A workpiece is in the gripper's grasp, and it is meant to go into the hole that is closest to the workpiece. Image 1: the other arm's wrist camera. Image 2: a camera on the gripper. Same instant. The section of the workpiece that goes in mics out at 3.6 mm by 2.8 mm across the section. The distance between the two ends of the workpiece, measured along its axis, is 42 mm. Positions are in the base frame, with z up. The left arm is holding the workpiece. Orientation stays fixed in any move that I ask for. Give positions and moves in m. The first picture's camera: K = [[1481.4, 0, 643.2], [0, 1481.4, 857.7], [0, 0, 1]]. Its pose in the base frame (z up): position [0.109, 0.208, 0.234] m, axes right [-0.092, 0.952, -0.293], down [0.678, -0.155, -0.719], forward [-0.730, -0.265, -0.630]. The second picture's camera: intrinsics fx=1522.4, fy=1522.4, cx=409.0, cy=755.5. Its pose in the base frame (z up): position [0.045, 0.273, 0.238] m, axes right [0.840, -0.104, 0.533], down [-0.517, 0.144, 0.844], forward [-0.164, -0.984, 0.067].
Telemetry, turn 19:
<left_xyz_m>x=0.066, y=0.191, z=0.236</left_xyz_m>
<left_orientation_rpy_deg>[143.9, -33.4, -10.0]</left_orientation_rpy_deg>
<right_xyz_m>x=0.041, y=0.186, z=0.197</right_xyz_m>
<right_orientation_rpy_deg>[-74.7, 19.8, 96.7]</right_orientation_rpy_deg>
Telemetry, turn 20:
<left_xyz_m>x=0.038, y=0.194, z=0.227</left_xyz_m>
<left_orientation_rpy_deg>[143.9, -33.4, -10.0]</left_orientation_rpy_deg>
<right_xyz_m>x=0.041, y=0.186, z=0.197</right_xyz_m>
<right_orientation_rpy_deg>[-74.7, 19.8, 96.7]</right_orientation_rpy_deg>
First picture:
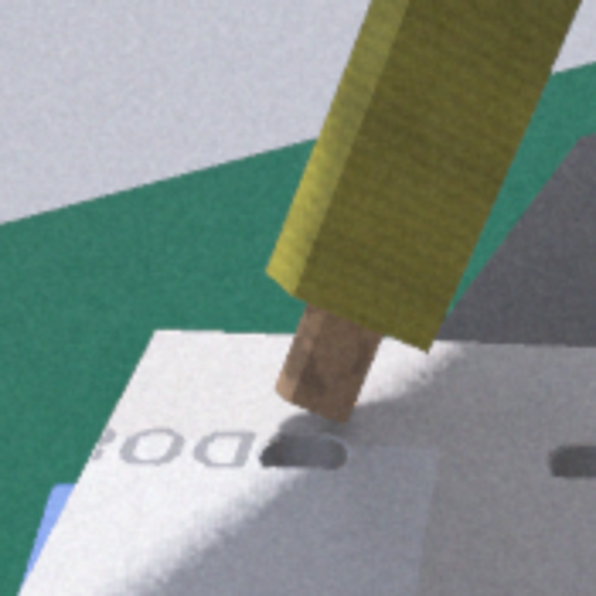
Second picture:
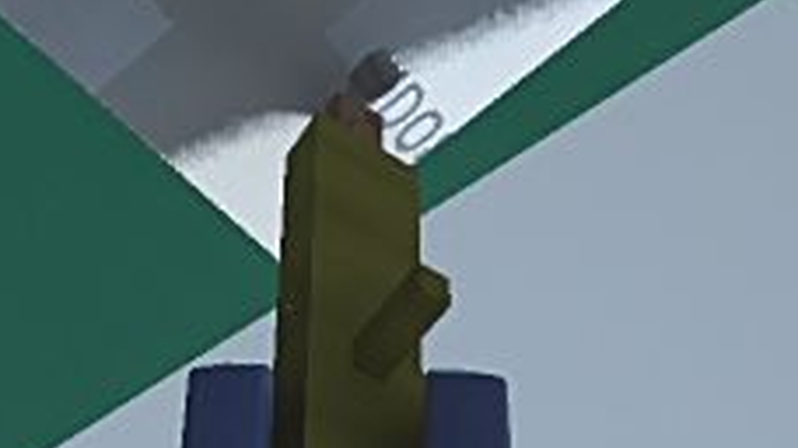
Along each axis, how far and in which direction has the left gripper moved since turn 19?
x=-0.028, y=0.003, z=-0.009
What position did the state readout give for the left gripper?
x=0.038, y=0.194, z=0.227
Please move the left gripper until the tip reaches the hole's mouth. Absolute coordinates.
x=0.040, y=0.194, z=0.226
